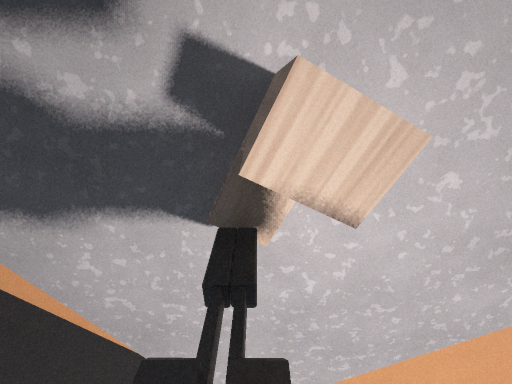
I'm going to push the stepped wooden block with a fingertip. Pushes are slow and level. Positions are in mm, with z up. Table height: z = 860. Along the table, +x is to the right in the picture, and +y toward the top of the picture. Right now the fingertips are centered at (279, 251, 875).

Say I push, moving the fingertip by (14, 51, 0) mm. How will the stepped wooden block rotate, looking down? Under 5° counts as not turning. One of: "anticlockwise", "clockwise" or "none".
clockwise

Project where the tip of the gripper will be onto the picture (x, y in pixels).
(267, 133)

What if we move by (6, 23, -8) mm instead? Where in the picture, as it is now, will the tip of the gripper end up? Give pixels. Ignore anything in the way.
(249, 190)

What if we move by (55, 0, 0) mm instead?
(347, 238)

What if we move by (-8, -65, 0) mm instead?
(228, 321)

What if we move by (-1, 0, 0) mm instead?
(235, 237)

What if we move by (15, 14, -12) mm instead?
(267, 201)

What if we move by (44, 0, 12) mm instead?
(332, 254)

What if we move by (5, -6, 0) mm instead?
(248, 247)
